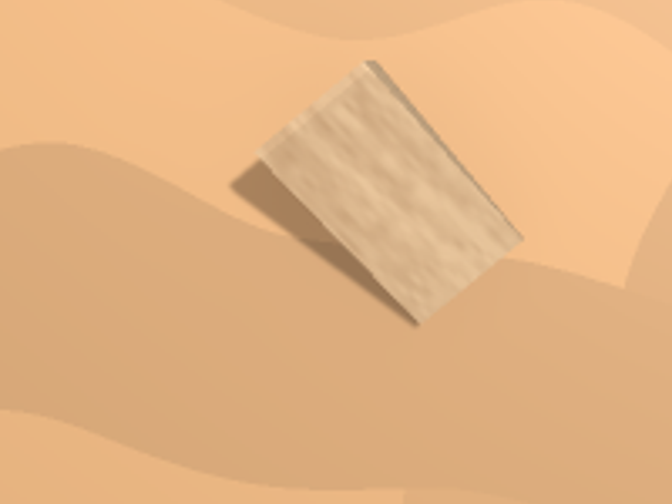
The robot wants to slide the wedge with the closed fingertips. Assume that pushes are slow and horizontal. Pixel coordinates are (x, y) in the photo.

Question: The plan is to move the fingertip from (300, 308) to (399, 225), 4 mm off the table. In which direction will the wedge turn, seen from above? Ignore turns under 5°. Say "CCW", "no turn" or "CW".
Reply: CCW
